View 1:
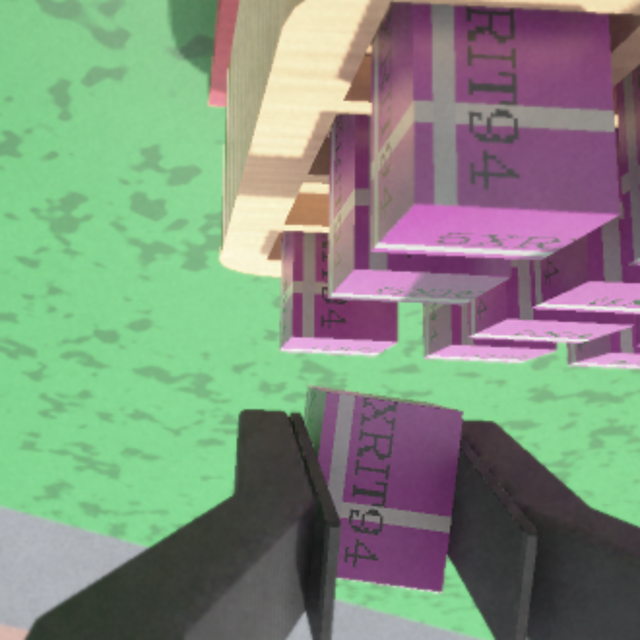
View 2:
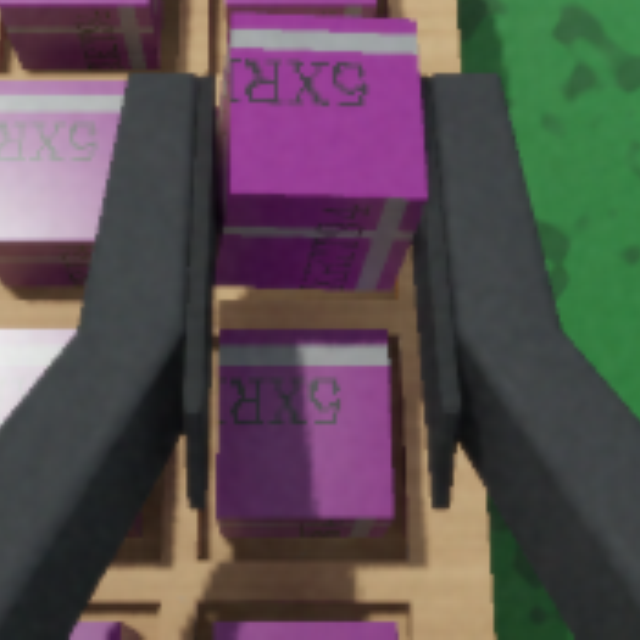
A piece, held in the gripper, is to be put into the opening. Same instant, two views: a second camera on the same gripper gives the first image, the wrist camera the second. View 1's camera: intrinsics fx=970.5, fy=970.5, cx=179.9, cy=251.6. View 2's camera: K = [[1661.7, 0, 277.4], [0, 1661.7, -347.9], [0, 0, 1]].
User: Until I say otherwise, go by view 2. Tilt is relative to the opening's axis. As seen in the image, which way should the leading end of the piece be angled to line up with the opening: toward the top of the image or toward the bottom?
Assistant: top

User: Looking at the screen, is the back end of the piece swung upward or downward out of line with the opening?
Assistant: upward

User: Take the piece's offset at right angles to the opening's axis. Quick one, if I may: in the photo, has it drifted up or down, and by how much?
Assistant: Down, 7 mm

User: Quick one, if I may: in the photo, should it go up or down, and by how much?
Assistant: Up, 7 mm

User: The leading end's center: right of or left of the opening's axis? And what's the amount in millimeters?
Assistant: 0 mm

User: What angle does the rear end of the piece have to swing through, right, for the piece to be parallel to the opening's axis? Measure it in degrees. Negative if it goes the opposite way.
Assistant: -5

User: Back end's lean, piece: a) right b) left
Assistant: a

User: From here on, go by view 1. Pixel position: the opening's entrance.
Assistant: x=367, y=209

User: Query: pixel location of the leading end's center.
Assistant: x=380, y=397

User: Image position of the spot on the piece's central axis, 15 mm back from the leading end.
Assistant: x=365, y=519

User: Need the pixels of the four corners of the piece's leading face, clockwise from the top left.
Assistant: x=307, y=385, x=427, y=402, x=463, y=411, x=326, y=391

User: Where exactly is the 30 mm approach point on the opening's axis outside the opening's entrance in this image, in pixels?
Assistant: x=366, y=431

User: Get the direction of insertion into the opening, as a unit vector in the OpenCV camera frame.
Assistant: [0.05, -0.97, 0.23]

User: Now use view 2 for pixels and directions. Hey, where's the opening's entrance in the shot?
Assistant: x=300, y=199

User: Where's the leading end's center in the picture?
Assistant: x=301, y=202

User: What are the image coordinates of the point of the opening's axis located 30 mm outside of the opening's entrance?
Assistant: x=303, y=115

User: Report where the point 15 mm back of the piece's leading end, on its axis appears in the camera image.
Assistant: x=319, y=131

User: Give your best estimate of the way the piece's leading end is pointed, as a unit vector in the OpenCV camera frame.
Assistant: [-0.09, 0.65, 0.75]

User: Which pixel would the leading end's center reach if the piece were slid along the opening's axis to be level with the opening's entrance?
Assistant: x=298, y=266

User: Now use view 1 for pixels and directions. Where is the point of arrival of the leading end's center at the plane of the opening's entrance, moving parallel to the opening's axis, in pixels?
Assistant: x=380, y=194

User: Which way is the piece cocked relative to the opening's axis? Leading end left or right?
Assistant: right

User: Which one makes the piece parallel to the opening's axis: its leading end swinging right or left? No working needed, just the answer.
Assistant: left
